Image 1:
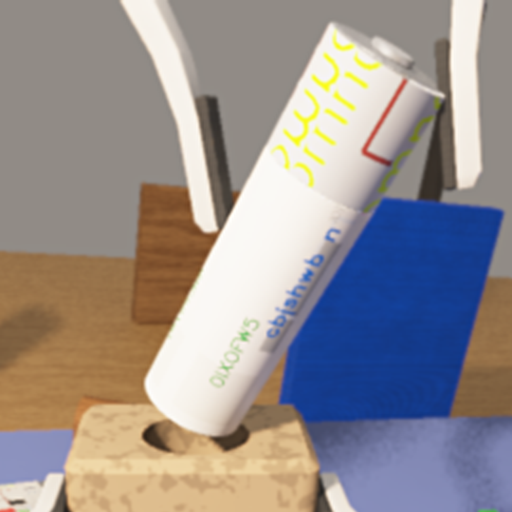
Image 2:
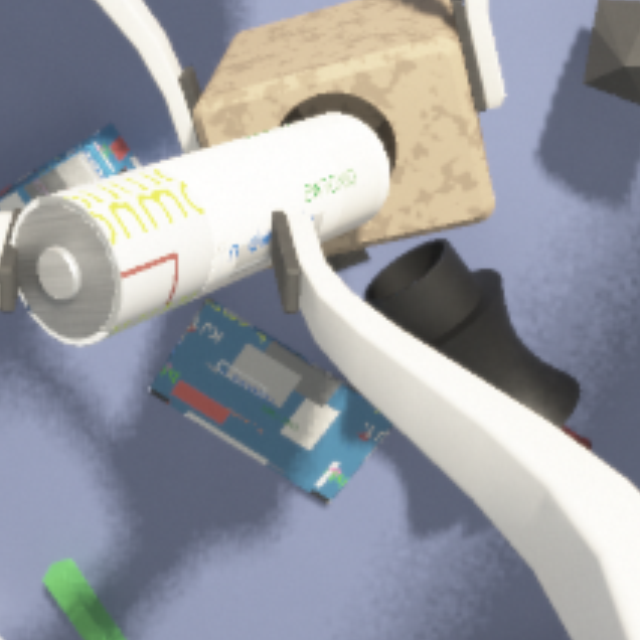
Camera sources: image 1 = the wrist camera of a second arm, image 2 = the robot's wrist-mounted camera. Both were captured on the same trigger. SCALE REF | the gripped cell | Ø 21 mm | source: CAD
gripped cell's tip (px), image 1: (192, 402)
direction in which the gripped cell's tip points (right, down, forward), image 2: [0.64, -0.26, 0.72]
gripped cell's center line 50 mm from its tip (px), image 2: (158, 237)
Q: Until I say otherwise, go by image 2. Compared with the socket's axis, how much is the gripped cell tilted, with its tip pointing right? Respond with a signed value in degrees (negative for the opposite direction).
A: 29.4
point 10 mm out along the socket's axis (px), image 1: (195, 387)
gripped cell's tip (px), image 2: (338, 171)
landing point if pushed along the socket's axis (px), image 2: (340, 159)
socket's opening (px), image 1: (195, 434)
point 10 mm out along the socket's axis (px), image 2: (331, 170)
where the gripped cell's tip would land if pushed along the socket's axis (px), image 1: (192, 431)
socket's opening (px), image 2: (334, 151)
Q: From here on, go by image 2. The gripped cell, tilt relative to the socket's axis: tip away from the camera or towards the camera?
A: away
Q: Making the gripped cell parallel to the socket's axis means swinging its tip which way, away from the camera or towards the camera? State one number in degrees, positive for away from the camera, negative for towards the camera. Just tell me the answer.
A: -2.3
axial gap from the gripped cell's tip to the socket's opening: 6 mm
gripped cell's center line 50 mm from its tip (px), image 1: (321, 177)
